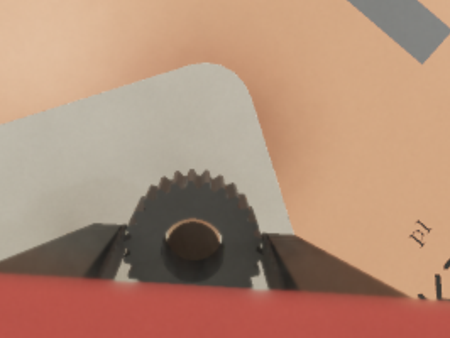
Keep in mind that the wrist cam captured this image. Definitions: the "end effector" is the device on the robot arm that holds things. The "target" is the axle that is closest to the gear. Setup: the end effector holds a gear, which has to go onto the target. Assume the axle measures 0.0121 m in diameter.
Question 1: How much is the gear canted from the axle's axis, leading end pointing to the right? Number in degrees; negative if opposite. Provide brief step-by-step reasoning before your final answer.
Leading end at (193, 231)
10 mm back along its center line: (193, 242)
If it were straight, that would be at (193, 242)
The difference has a component of 0.0 px to the left
At about 4.84 px/mm, that's 0.0 / 4.84 = 0.0 mm
Its tail end leans asin(0.0 / 10) = 0° that way
Answer: 0
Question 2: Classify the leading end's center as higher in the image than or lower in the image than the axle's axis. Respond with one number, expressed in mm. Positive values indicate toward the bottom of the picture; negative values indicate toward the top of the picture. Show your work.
Leading end at (193, 231), axle at (193, 248)
Gap along the axis ≈ 0.2 mm
Pushed straight on, it lands at (194, 231)
Its miss has a component of 17.3 px toward the top of the picture
Scale that way ≈ 4.52 px/mm
Offset = 17.3 / 4.52 = 3.8 mm
Answer: -3.8
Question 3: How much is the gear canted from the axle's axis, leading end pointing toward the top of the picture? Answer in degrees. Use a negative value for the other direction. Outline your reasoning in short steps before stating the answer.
Leading end at (193, 231)
10 mm back along its center line: (193, 242)
If it were straight, that would be at (193, 242)
The difference has a component of 0.0 px toward the top of the picture
At about 4.8 px/mm, that's 0.0 / 4.8 = 0.0 mm
Its tail end leans asin(0.0 / 10) = 0° that way
Answer: 0
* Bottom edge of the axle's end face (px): (193, 276)
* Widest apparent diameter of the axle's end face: 55 px
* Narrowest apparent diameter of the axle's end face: 54 px
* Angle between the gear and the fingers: 0 degrees
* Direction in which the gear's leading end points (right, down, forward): [0.05, -0.02, 1.00]
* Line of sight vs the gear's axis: 12 degrees
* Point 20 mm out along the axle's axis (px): (191, 273)
